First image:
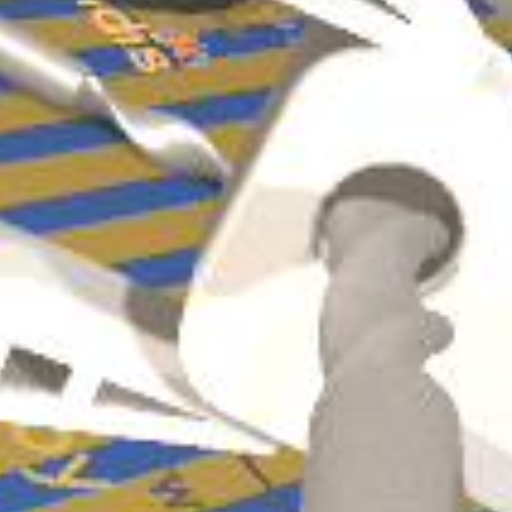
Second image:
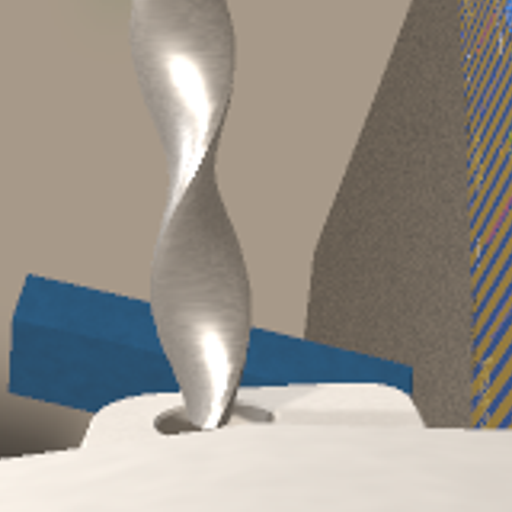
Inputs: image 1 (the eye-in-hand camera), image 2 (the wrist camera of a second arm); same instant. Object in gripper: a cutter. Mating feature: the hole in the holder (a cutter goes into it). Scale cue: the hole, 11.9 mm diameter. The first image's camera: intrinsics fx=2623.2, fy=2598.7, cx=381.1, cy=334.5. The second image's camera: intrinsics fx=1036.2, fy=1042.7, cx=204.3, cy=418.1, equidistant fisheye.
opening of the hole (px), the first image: (389, 236)
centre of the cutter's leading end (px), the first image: (388, 229)
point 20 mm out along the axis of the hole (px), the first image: (389, 312)
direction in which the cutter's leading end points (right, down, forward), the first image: [0.01, -0.32, 0.95]
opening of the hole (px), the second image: (216, 418)
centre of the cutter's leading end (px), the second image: (208, 413)
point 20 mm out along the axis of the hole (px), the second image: (202, 215)
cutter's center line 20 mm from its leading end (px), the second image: (194, 208)
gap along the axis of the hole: 0.7 mm
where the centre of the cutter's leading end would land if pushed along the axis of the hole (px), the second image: (209, 420)
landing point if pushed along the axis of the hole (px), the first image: (388, 226)
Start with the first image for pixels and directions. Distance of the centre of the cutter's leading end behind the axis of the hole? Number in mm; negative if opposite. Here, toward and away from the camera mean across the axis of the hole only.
-0.9
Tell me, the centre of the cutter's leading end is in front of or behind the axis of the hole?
in front
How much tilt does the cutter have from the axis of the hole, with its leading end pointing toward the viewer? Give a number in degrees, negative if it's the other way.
0
